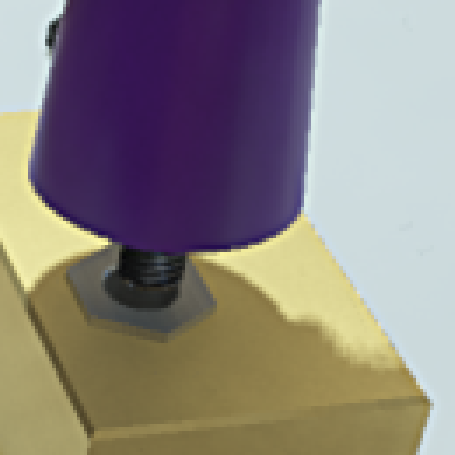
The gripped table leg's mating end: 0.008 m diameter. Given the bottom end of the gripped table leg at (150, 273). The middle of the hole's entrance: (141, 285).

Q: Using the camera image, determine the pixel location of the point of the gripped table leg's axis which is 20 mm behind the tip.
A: (172, 128)
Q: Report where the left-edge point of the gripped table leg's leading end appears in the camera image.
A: (117, 268)
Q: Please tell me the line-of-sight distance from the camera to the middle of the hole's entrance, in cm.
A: 28.6 cm
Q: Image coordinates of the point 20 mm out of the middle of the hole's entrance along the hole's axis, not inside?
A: (167, 151)
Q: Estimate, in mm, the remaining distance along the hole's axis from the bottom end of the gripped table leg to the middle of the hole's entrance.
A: 3.2 mm
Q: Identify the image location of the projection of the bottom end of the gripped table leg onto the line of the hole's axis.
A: (145, 265)
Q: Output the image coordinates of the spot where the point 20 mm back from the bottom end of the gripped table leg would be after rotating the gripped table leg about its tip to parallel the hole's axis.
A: (176, 136)
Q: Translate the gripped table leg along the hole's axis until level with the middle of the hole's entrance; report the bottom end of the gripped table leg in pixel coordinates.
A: (145, 294)
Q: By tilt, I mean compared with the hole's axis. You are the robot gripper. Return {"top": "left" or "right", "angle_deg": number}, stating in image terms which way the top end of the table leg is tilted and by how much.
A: {"top": "left", "angle_deg": 2}
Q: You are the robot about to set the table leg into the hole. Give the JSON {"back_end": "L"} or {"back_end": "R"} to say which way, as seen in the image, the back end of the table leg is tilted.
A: {"back_end": "L"}
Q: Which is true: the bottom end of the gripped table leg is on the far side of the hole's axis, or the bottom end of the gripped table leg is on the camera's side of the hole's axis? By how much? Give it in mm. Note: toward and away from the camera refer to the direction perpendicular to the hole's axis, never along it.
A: 1.5 mm to the camera's side
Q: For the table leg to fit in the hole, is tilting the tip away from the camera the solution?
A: Yes
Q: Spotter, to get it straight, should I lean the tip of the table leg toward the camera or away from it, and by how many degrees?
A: Away from the camera, 5°
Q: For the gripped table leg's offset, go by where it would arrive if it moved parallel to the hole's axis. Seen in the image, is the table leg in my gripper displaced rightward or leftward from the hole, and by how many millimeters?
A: Rightward, 0.7 mm
